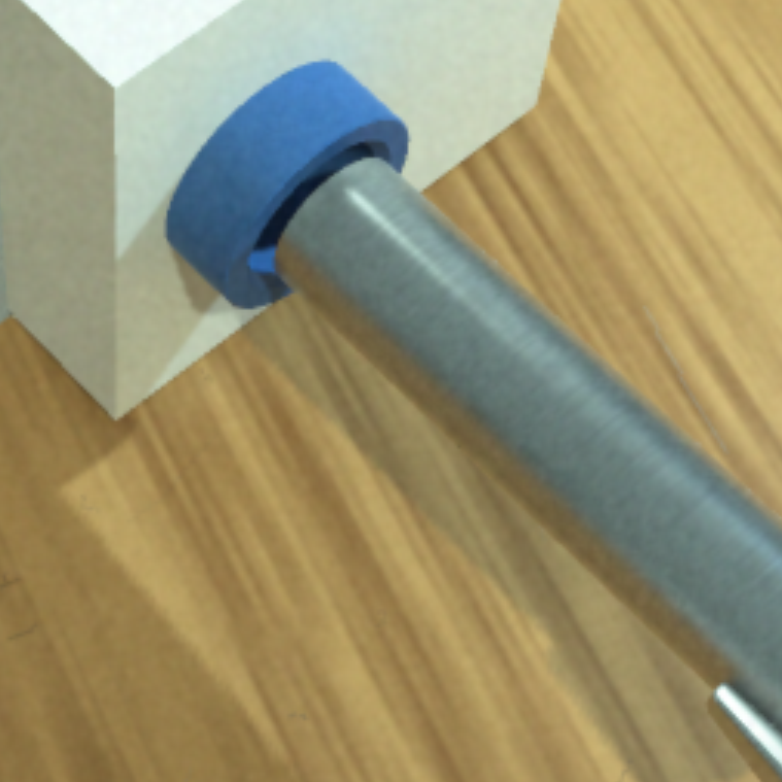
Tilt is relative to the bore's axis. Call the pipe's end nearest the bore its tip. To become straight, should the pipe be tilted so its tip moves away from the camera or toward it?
It should be tilted so its tip moves toward the camera.
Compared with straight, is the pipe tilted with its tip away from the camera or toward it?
It's tilted with its tip away from the camera.
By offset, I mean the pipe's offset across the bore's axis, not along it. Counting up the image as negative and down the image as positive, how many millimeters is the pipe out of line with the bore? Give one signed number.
-1.0 mm
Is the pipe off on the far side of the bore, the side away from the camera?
No
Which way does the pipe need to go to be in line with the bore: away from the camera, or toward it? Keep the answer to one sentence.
It needs to go away from the camera.
